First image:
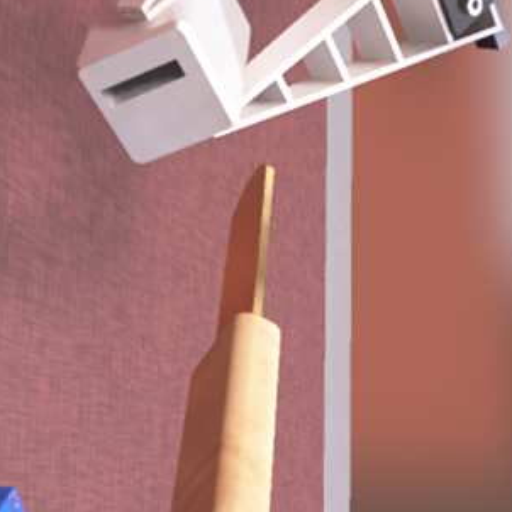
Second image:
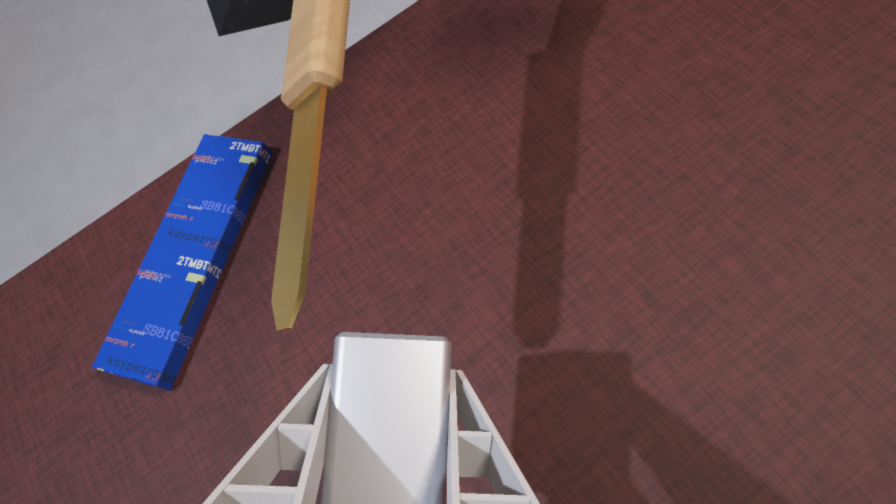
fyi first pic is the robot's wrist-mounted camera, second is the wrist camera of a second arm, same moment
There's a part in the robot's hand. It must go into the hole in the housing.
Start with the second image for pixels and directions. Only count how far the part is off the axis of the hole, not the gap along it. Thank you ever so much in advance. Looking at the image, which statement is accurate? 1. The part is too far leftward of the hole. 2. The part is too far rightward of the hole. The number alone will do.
1
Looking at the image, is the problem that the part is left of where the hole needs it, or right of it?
It's left of it.
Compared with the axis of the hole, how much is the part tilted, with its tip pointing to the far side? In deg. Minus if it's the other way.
-0.1
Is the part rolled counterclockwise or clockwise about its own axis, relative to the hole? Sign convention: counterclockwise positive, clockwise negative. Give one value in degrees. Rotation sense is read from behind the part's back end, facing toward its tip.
34.3
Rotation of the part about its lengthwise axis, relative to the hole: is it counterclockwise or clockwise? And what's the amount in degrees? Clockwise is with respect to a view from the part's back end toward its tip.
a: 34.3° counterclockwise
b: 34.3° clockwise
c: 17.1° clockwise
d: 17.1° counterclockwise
a
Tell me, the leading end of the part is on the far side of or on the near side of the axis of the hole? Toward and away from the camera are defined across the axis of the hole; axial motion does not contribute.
Near side
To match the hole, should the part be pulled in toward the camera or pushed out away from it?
Pushed out
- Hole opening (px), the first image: (142, 83)
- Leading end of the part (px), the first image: (254, 175)
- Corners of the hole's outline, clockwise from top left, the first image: (99, 91), (176, 58), (186, 75), (110, 107)
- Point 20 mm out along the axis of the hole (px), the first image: (130, 128)
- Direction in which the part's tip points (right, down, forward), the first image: [0.01, -0.68, 0.74]
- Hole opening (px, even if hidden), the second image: (412, 342)
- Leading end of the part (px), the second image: (284, 329)
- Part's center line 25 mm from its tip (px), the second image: (295, 231)
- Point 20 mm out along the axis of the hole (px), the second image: (416, 268)
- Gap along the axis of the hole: 0.2 mm
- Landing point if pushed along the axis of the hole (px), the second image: (283, 330)
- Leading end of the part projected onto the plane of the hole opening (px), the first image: (254, 174)
